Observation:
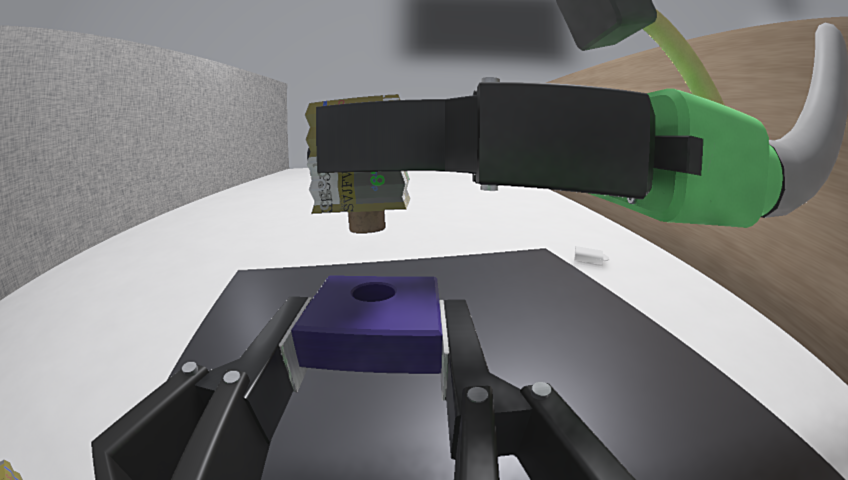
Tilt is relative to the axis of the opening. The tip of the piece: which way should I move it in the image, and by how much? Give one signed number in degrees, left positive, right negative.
2°
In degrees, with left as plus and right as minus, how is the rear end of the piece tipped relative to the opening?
+2°
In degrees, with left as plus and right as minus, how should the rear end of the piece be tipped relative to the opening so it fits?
-2°
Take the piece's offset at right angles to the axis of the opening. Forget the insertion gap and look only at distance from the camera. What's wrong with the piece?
Too far from the camera.
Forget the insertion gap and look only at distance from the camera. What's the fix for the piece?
Move it toward the camera.
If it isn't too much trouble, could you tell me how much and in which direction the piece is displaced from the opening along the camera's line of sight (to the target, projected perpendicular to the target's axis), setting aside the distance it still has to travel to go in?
9 mm away from the camera
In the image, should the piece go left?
No
